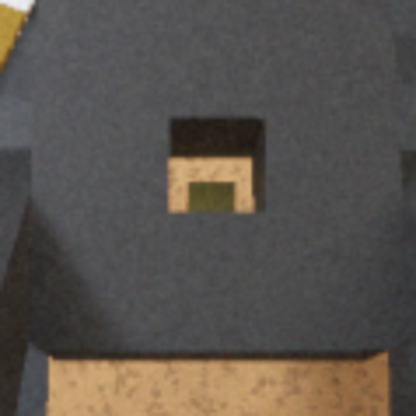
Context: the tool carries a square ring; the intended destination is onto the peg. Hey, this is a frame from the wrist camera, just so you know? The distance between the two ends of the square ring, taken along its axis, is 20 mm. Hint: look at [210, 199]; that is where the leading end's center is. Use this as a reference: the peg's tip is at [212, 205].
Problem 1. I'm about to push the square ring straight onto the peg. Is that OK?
Yes. It's lined up and straight, so push it straight on.

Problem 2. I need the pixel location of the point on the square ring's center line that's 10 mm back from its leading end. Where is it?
[214, 182]

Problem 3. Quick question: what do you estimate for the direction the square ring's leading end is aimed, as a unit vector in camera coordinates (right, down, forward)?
[0.03, 0.18, 0.98]

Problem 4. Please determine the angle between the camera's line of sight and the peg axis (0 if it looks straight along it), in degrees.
13

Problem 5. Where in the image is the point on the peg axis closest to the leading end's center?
[212, 204]

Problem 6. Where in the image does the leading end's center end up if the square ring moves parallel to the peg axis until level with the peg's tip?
[210, 199]
